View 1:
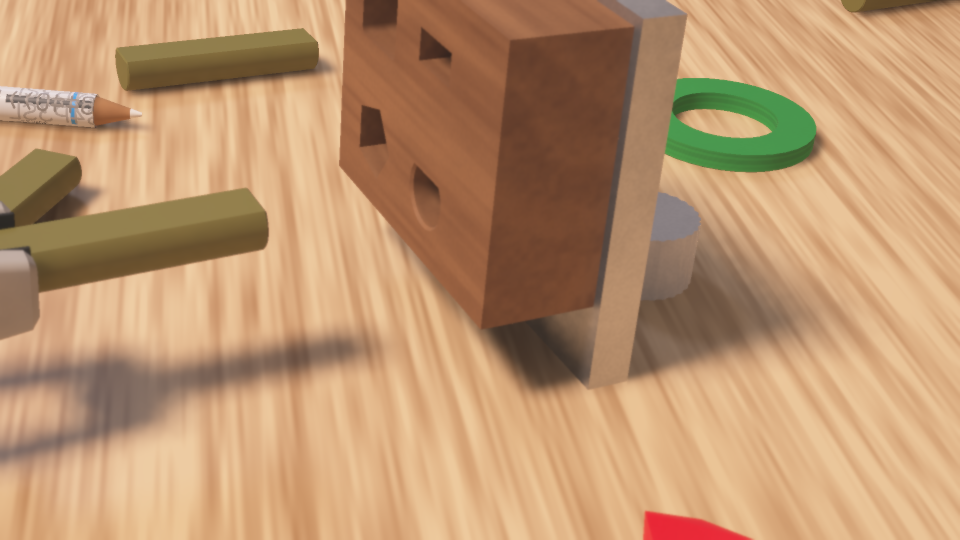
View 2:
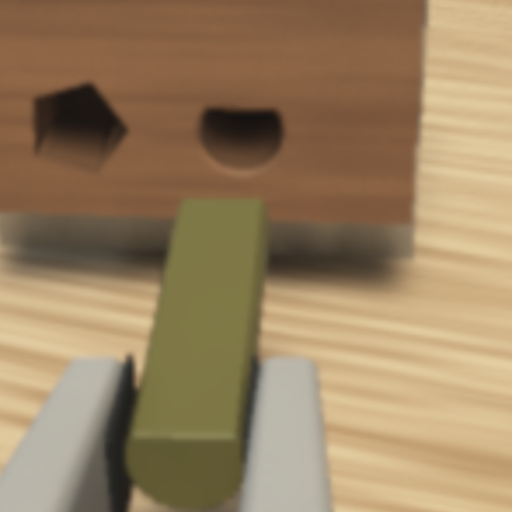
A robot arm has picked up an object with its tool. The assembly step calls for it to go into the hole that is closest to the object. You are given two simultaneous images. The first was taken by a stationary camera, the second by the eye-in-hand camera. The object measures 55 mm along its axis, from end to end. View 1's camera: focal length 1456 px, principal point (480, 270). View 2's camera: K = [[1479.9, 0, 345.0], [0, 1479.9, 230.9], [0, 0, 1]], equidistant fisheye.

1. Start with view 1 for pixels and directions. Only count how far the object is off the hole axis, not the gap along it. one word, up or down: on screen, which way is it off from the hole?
up
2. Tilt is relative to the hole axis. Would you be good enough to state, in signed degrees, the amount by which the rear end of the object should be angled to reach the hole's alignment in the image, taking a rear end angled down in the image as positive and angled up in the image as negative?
-1.6°
